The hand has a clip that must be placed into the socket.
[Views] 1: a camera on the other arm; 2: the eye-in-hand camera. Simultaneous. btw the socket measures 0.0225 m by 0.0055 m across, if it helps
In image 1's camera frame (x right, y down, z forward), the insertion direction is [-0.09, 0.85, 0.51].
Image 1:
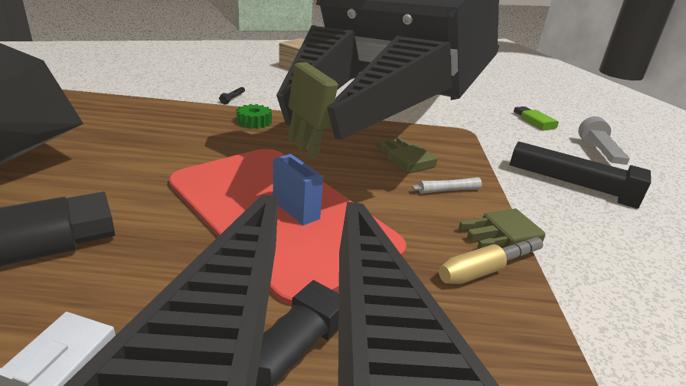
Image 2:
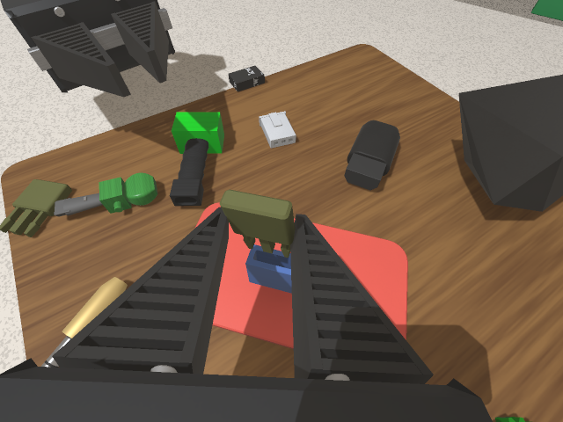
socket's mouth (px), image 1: [297, 166]
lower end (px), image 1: [302, 149]
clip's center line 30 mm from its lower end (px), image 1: [312, 91]
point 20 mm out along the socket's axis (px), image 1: [299, 130]
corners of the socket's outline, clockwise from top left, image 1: [280, 159], [289, 156], [315, 174], [306, 177]
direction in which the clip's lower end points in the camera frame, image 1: [-0.20, 0.82, 0.53]
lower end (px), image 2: [269, 248]
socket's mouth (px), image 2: [276, 260]
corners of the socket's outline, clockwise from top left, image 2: [256, 249], [299, 260], [297, 270], [252, 259]
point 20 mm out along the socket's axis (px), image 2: [276, 240]
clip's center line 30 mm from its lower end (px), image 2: [259, 215]
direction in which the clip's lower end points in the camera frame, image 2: [0.10, 0.53, 0.84]
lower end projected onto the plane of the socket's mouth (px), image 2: [269, 258]
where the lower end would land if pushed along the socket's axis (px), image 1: [301, 169]
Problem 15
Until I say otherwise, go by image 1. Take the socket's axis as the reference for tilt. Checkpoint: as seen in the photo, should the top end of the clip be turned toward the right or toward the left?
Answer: left
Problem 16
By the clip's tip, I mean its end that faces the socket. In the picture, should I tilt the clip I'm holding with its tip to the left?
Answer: No
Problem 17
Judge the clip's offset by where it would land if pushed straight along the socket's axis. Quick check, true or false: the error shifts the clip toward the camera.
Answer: True
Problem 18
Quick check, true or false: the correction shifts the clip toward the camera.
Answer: False
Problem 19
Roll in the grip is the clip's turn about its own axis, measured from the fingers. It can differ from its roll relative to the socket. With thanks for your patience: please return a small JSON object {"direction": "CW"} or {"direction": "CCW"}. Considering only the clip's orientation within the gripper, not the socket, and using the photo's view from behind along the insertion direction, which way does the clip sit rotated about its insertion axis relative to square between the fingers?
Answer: {"direction": "CW"}
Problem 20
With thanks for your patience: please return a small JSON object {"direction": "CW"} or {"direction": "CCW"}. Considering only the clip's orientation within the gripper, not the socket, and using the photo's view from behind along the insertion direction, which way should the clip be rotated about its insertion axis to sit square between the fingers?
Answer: {"direction": "CCW"}
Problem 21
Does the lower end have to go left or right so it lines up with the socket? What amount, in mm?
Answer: left, 2.0 mm
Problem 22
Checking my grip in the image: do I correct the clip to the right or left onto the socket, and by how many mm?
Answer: Left, 2.0 mm
